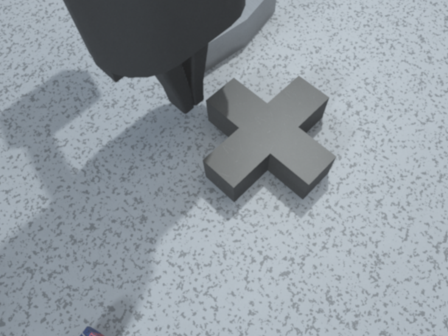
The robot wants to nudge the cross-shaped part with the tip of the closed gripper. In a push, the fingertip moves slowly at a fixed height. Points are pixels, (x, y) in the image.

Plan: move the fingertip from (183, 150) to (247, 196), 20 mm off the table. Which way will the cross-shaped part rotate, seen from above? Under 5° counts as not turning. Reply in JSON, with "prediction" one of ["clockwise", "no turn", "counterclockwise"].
{"prediction": "counterclockwise"}
